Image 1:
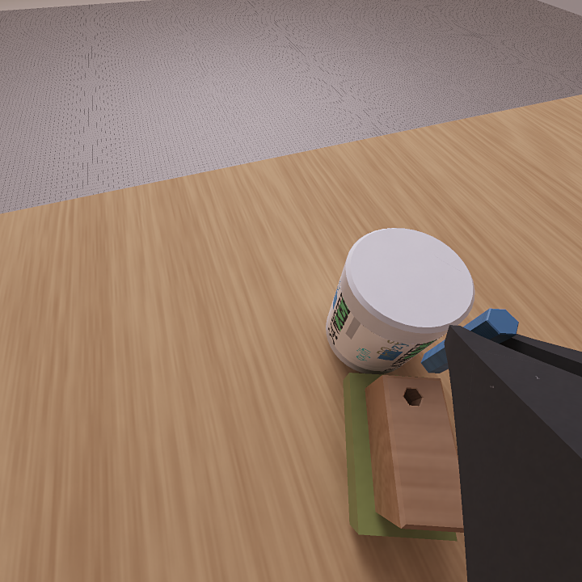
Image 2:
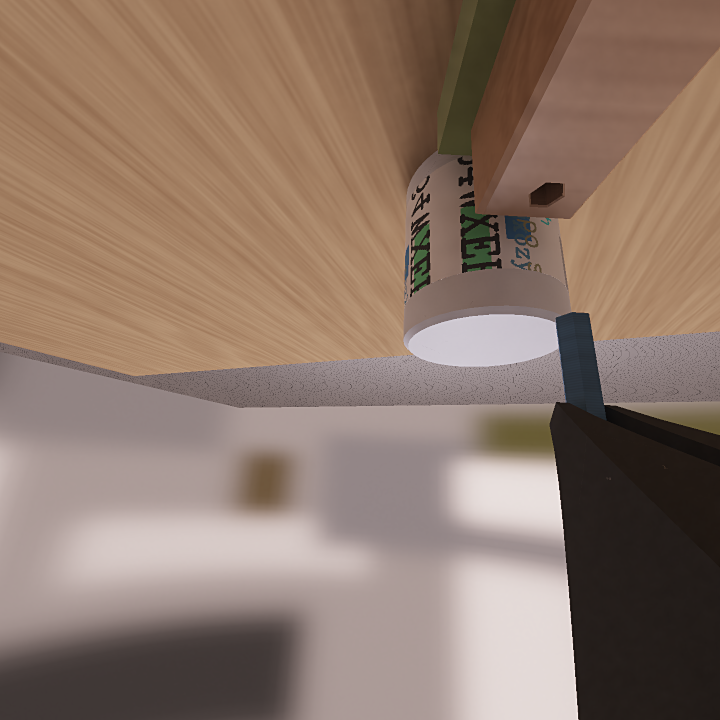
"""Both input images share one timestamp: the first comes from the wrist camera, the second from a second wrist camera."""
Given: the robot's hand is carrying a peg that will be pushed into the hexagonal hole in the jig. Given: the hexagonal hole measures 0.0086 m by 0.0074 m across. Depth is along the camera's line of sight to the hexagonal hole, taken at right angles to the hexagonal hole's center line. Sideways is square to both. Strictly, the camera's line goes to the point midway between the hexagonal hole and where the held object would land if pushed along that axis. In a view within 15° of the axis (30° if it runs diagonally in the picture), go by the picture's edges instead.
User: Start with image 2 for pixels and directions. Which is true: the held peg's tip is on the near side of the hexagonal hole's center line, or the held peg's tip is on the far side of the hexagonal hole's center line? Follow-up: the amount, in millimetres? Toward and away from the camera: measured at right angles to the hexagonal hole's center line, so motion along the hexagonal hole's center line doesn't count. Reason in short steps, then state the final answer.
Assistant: Image 2: leading end at x=571, y=318, hexagonal hole at x=546, y=195
Image 1: leading end at x=431, y=363, hexagonal hole at x=413, y=396
Let g be the gap along the axis, d the offset away from image 2's camera, and s the offset to the right in image 2
s ≈ 1.6 mm
In image 2 it looks 29.9 mm out along the axis: 0.77 g + 0.64 d - 0.01 s = 29.9
In image 1 it looks -7.5 mm across the axis (down is positive): -0.98 d + 0.19 s = -7.5
Solving: g = 32.2 mm, d = 8.0 mm
So: far side, 8.0 mm

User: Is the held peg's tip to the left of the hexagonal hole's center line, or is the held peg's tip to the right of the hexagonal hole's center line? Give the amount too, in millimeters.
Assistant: right, 1.6 mm
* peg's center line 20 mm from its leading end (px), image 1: x=463, y=344
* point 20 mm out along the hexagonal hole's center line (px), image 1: x=434, y=387
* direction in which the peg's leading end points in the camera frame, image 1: [-0.02, 0.52, 0.86]
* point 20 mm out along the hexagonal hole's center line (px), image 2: x=555, y=260
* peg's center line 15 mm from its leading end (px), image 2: x=579, y=375
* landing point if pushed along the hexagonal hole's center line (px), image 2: x=556, y=212
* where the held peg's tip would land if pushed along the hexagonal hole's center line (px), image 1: x=398, y=383
